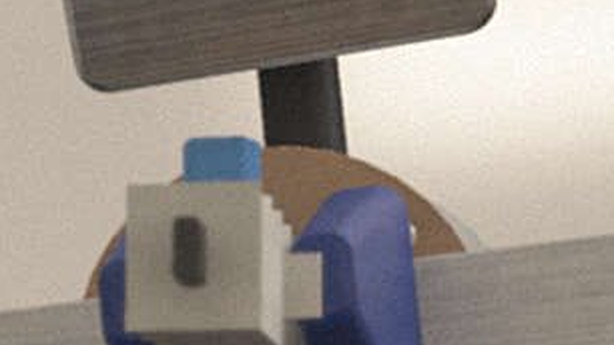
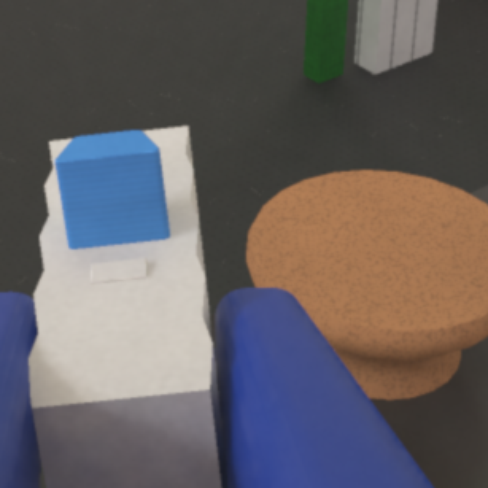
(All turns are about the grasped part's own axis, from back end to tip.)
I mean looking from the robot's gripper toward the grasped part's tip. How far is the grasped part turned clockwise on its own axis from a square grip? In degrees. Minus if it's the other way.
-6
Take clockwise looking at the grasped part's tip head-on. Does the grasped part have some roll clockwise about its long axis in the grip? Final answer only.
Yes
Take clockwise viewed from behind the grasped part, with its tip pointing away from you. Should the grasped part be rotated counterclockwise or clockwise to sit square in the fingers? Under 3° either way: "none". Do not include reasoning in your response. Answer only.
Clockwise
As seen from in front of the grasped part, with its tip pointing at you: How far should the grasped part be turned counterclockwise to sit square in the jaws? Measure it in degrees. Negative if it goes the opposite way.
6
